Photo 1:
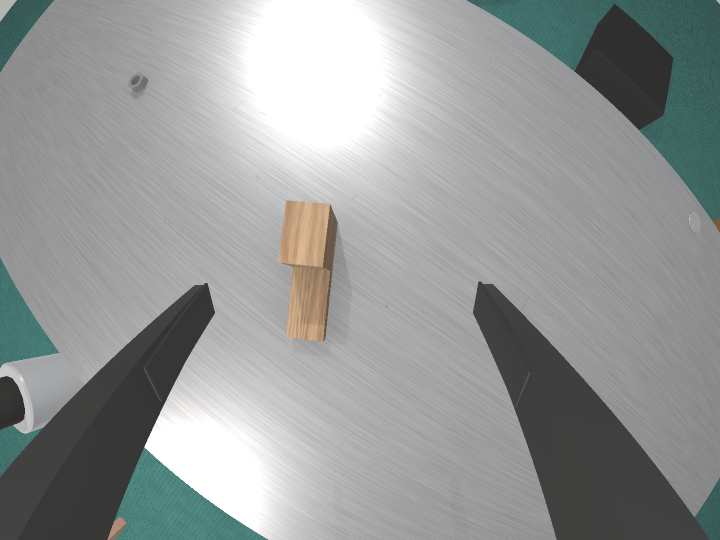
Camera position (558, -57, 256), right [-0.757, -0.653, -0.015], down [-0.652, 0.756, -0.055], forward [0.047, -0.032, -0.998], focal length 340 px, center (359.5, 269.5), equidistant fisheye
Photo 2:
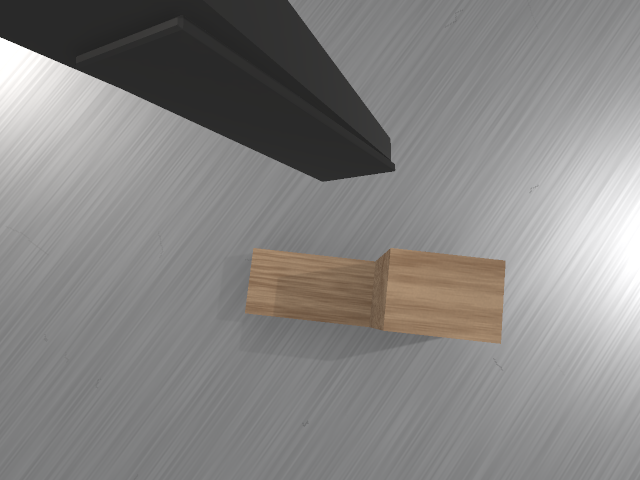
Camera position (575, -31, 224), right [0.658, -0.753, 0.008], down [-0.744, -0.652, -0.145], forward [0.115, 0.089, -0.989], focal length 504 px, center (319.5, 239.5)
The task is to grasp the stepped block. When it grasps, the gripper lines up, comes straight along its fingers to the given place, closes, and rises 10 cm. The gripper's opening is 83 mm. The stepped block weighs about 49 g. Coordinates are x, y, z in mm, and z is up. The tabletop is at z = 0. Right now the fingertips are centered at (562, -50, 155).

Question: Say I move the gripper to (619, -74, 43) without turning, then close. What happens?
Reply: It's held firmly, and lifts cleanly.

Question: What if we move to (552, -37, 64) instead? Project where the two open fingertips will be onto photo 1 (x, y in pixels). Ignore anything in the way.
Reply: (278, 322) and (423, 321)

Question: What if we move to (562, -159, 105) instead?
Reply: (410, 124) and (558, 138)
